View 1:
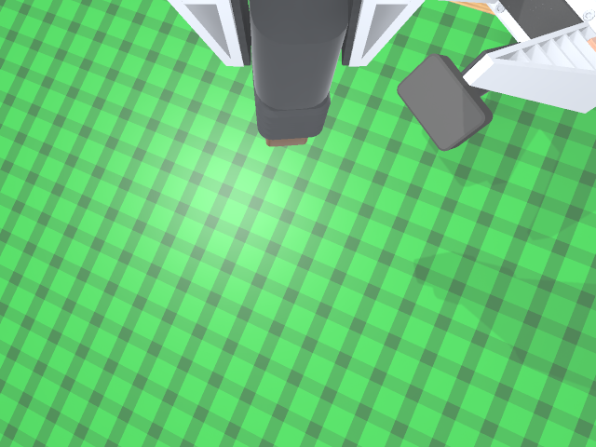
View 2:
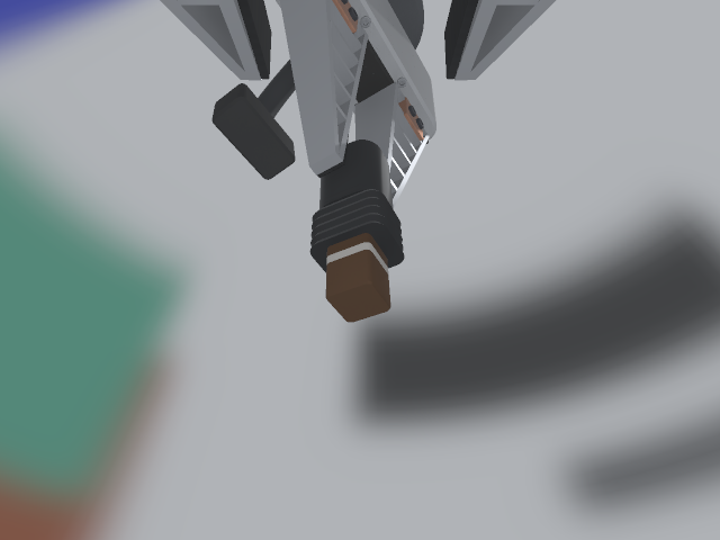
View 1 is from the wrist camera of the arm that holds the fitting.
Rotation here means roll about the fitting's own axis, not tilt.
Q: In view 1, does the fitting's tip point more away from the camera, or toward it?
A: away
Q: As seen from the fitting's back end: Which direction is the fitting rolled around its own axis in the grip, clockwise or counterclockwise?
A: counterclockwise
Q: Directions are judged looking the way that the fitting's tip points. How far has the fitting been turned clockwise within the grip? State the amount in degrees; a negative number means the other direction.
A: -6
